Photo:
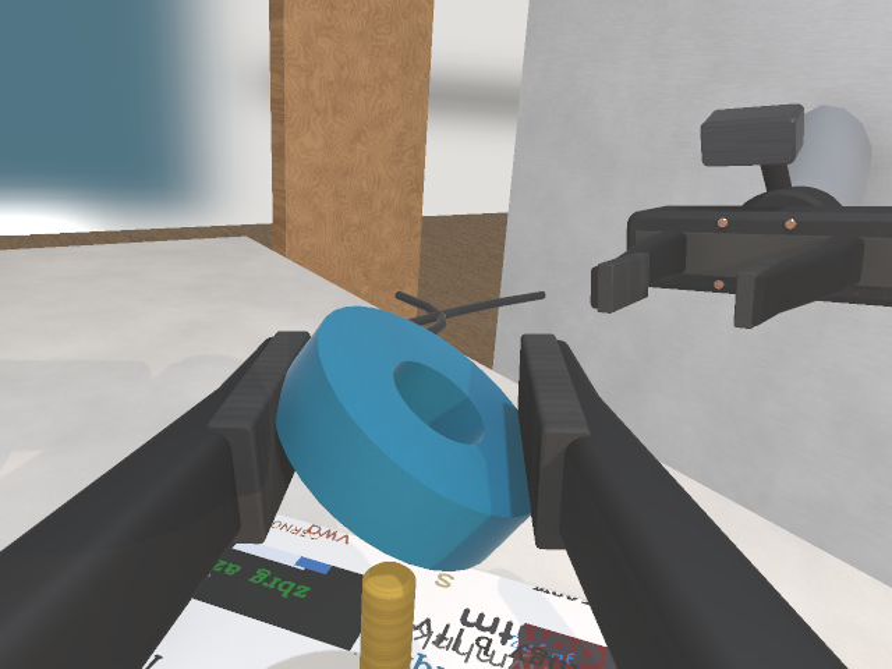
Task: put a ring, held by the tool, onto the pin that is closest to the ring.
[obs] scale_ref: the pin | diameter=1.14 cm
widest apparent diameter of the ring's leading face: 273 px
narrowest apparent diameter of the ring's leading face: 147 px
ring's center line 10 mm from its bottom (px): (424, 418)
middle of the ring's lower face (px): (393, 454)
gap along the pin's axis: 32.2 mm
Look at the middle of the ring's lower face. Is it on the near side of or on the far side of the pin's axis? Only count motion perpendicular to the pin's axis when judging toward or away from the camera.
near side
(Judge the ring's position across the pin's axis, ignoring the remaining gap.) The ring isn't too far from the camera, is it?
No, it isn't.
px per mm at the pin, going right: 4.7
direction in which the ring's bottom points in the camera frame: [-0.59, 0.72, 0.36]
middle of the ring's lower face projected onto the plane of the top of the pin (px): (387, 593)
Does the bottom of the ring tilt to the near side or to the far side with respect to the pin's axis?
far side
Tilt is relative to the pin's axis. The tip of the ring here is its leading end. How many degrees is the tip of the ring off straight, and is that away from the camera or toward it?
9°, away from the camera
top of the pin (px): (389, 574)
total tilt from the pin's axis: 33°
